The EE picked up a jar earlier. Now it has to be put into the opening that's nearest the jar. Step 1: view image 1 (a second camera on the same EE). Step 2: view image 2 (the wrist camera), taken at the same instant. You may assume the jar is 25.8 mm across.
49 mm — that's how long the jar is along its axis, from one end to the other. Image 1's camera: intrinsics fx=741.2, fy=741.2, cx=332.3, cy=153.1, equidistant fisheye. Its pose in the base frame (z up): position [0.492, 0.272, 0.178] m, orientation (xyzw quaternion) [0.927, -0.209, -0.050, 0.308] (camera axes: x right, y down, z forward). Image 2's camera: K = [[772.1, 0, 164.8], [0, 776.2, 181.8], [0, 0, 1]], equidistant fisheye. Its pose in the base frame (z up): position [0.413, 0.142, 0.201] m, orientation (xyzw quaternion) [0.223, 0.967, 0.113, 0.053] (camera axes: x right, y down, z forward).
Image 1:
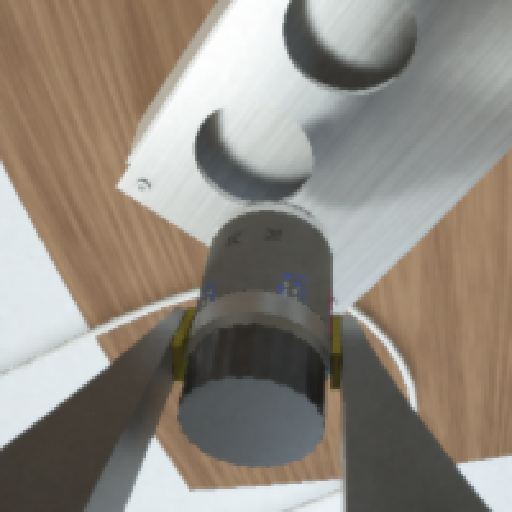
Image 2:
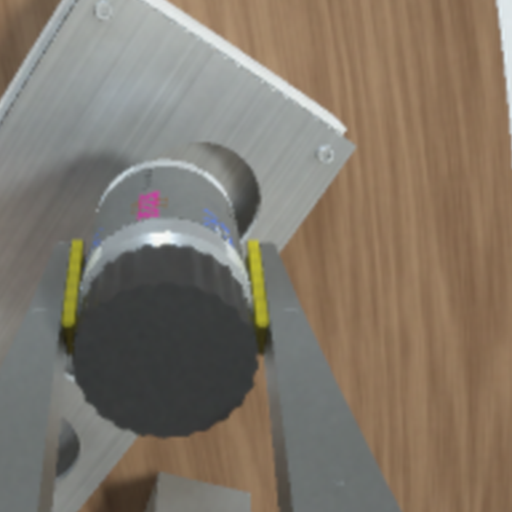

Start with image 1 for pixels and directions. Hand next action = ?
Swing the jar's rear end 6° to the left, pivoting on its leading end. Shift the jar 10.9 mm to the left and 3.5 mm nearer to the camera. Then push it straight in.

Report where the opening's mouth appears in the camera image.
[252, 156]

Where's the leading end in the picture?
[273, 244]

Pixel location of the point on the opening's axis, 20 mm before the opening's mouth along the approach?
[233, 203]

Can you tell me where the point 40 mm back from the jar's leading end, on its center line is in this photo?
[255, 386]

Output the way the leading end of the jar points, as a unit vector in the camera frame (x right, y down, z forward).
[0.01, -0.51, 0.86]

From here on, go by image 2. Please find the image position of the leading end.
[165, 222]

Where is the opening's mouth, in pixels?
[196, 205]

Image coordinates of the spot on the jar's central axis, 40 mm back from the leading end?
[165, 331]

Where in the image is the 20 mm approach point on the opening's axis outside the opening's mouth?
[210, 242]

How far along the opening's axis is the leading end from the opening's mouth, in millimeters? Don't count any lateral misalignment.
24.4 mm

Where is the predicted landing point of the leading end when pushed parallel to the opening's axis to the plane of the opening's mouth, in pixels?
[154, 178]

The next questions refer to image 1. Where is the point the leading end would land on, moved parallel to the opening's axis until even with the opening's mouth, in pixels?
[291, 183]
